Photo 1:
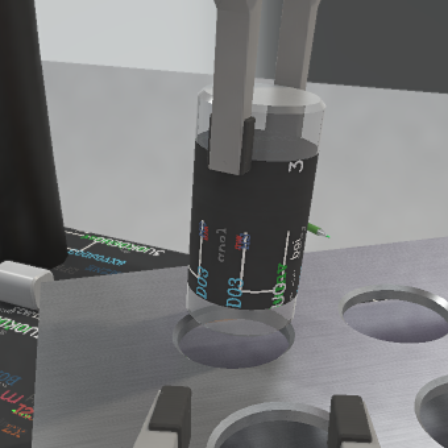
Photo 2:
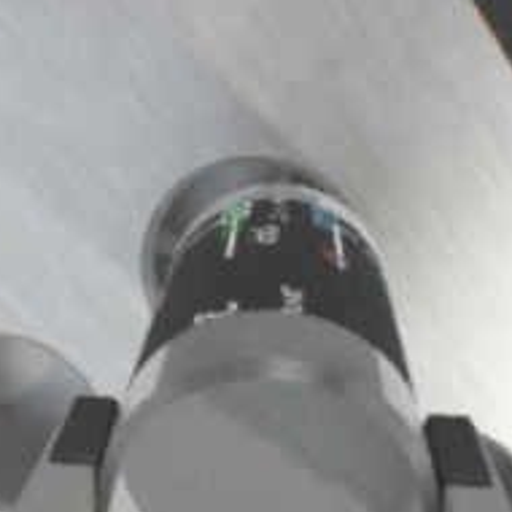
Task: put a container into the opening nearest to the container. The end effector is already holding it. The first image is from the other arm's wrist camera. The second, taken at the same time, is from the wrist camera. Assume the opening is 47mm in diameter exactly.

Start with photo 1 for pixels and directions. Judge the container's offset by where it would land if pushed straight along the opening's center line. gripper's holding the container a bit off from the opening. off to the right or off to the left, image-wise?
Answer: to the right
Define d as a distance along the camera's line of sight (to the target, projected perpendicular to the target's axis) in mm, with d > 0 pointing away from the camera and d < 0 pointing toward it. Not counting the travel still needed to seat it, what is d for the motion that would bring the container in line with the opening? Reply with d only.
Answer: -5
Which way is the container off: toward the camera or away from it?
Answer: Away from the camera, 5 mm.
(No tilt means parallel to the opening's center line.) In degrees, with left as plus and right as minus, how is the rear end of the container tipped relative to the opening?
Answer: -5.5°
